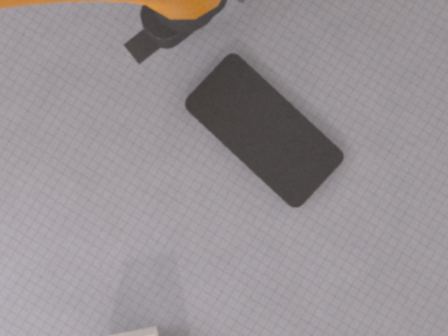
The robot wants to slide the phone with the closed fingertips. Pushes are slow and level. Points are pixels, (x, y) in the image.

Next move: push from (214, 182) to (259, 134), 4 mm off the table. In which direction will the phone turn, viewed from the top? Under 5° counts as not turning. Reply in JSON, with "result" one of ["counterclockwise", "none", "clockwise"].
{"result": "none"}
